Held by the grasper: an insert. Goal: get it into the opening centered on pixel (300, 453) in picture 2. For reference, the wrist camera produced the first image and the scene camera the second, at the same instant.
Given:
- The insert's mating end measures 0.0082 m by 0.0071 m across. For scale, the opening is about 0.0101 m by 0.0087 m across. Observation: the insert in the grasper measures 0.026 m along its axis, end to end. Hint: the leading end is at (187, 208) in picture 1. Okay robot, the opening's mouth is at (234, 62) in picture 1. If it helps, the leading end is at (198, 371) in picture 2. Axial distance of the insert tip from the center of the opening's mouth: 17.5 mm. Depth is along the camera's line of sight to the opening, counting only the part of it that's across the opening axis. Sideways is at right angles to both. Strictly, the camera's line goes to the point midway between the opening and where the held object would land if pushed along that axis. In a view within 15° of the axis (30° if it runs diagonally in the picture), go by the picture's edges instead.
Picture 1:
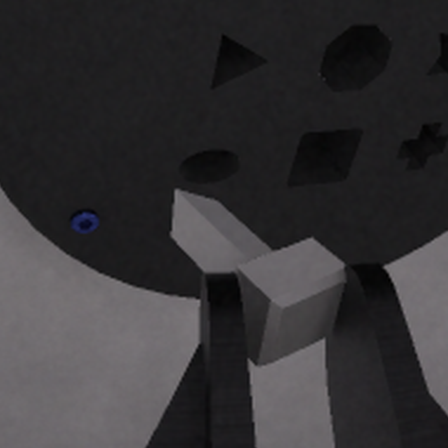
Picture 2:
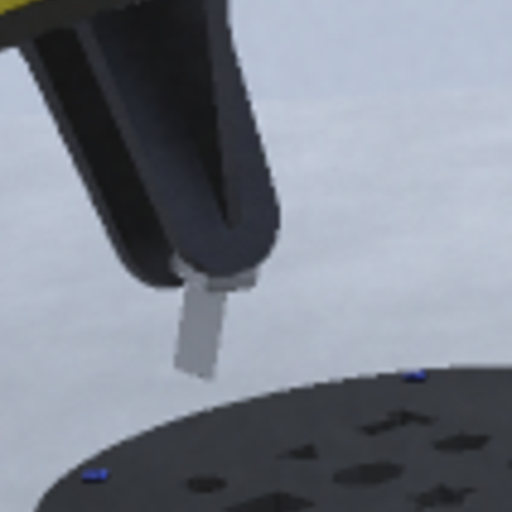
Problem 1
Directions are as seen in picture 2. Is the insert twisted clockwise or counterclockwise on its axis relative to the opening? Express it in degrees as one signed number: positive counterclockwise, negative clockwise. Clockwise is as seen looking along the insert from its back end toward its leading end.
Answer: +2
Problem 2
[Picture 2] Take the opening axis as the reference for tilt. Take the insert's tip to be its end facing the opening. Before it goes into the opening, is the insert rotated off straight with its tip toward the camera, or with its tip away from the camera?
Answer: It's rotated with its tip away from the camera.
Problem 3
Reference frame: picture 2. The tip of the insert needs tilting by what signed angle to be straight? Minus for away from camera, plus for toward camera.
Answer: +9°
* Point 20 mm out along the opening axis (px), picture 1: (282, 143)
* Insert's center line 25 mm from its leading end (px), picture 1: (301, 316)
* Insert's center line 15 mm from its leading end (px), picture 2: (210, 296)
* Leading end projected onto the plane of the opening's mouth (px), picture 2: (211, 462)
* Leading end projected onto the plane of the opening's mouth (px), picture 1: (158, 132)
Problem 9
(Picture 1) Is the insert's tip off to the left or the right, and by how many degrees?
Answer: The left, 18°
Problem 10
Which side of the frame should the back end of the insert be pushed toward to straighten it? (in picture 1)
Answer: Left
